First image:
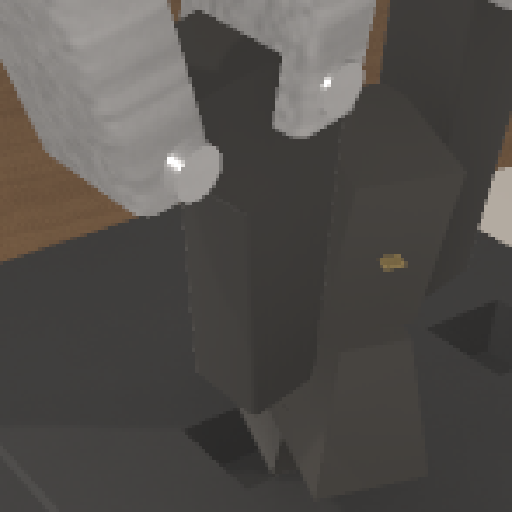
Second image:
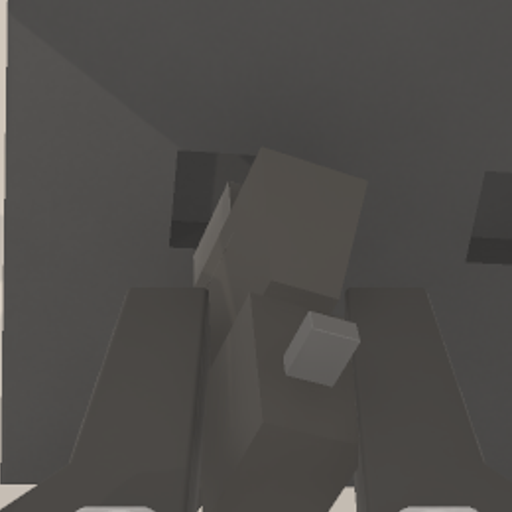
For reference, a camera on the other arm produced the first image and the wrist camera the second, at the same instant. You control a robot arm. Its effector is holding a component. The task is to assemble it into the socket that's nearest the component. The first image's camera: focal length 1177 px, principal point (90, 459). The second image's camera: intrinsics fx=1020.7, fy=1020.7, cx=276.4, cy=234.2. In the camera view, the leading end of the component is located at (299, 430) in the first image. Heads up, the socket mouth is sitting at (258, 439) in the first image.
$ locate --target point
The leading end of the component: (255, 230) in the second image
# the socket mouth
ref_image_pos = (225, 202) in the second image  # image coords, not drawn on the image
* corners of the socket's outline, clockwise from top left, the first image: (182, 430), (268, 394), (336, 449), (247, 489)
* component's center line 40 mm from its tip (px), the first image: (371, 149)
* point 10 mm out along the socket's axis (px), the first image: (262, 372)
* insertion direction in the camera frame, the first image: [0.04, 0.77, 0.64]
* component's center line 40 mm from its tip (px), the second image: (283, 473)
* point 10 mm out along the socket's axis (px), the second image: (233, 235)
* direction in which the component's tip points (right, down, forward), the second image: [-0.08, -0.58, 0.81]
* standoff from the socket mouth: 1.6 mm
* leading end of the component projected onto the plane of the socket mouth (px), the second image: (253, 225)
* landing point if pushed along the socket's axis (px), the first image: (298, 440)

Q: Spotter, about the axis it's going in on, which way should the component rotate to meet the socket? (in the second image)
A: Counterclockwise

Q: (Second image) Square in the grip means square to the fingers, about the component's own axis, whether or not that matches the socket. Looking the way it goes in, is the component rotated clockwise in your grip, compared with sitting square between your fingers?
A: Yes

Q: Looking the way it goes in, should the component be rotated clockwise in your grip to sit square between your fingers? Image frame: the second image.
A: No

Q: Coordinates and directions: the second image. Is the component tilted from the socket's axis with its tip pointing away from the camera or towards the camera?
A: towards

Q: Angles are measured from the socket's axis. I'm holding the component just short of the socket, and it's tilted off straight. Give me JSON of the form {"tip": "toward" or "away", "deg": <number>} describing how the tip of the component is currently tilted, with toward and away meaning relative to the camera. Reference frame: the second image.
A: {"tip": "toward", "deg": 10.0}

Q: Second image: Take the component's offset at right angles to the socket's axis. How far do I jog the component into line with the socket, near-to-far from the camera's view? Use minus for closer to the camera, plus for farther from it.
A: -4.0 mm

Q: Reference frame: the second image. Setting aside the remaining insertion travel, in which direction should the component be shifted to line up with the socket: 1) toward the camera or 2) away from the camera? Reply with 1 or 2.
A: 1

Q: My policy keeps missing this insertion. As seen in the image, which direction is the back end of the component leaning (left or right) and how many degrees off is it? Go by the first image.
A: Right, 6.0 degrees

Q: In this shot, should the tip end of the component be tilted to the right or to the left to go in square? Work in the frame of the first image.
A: It should be tilted to the right.

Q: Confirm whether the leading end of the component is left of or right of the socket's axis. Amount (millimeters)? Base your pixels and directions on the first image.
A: right, 4.9 mm
